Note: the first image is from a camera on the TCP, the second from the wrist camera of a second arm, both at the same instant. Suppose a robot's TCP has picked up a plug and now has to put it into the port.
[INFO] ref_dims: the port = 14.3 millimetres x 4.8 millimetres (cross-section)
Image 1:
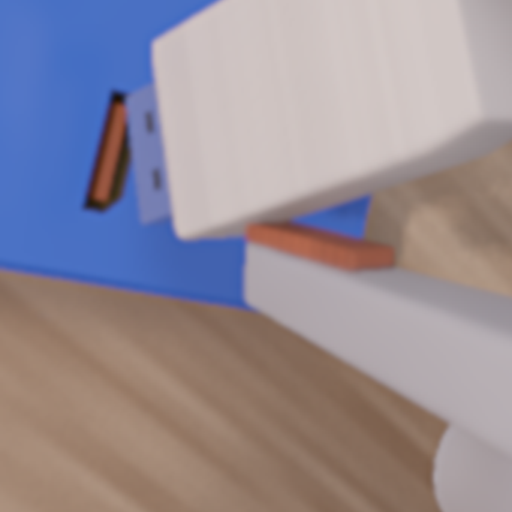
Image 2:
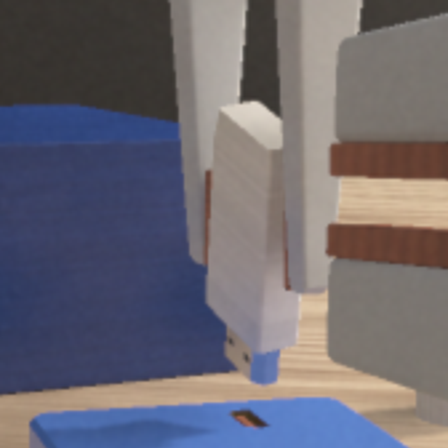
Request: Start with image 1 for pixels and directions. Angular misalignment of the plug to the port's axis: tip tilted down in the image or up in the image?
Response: Down

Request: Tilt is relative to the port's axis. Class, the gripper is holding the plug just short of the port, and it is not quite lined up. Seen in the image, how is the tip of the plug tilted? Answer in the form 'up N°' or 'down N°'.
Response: down 20°

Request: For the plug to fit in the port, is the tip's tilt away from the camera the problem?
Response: No

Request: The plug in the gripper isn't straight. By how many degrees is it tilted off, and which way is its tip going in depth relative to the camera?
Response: 4°, tip toward the camera

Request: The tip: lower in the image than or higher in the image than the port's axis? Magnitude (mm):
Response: 0 mm

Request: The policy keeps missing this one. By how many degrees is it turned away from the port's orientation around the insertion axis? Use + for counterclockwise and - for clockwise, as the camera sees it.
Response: 13°

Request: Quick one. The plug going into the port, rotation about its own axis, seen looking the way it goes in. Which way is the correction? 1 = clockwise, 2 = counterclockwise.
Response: 1

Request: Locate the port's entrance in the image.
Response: (114, 153)

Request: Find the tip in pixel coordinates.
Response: (150, 160)

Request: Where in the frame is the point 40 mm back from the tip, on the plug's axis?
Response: (408, 41)

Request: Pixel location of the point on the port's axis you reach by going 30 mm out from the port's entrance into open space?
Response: (241, 179)

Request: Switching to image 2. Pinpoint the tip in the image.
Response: (248, 366)

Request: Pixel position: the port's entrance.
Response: (247, 418)

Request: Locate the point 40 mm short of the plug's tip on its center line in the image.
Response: (260, 171)

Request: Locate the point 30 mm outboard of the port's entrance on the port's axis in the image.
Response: (250, 257)

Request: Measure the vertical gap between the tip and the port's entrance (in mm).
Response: 10 mm

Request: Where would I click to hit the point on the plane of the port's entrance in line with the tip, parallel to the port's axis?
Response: (247, 418)

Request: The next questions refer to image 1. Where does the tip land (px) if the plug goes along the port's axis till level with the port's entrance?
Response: (114, 153)

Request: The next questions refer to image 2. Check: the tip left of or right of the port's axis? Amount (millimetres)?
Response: 0 mm

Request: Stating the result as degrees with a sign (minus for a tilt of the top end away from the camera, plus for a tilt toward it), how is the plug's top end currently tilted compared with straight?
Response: +21°

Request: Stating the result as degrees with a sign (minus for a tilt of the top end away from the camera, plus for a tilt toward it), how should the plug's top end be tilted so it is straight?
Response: -21°
